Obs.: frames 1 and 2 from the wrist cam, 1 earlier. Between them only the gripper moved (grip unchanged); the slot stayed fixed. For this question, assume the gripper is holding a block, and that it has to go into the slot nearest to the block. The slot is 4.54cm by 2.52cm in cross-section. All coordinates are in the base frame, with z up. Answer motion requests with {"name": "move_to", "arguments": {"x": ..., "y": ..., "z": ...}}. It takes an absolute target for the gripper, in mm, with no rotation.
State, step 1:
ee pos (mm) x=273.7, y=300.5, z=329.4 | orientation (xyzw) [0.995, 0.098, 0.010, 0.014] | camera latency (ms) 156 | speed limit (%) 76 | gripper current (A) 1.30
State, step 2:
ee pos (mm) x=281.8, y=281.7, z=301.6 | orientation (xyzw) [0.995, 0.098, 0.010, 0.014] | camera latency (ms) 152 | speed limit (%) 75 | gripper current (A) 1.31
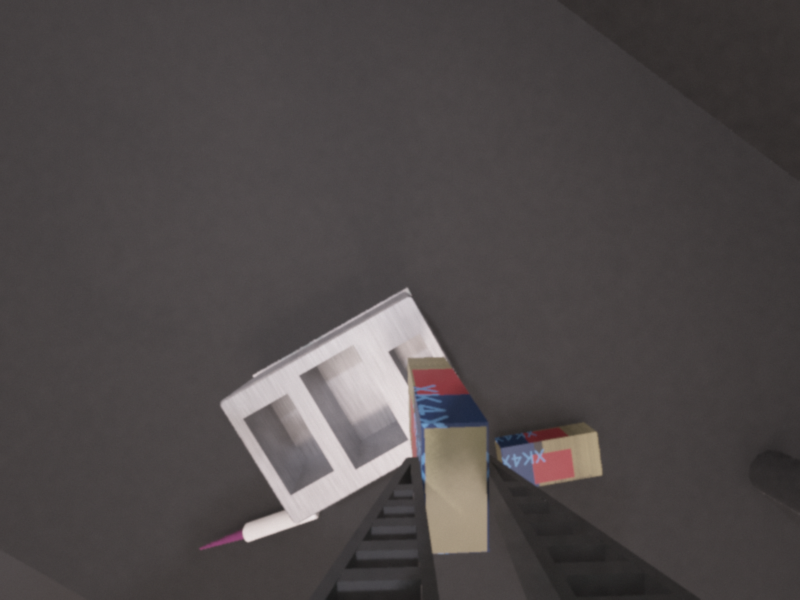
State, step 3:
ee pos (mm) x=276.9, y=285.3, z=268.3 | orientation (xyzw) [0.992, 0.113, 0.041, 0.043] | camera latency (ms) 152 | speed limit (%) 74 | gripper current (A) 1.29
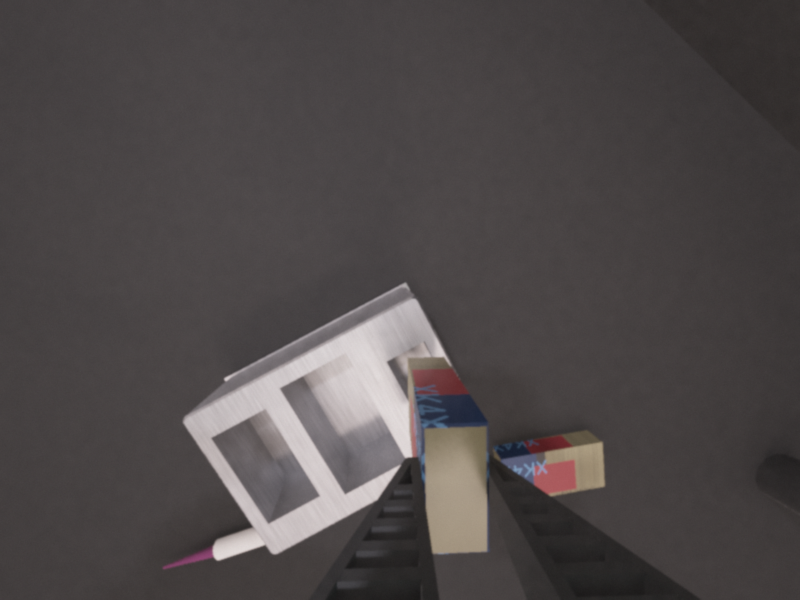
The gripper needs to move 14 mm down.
{"name": "move_to", "arguments": {"x": 276.9, "y": 285.3, "z": 254.3}}
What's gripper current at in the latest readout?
1.29 A
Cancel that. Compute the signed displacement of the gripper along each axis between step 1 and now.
x=3.2, y=-15.2, z=-61.1
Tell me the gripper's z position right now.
268.3
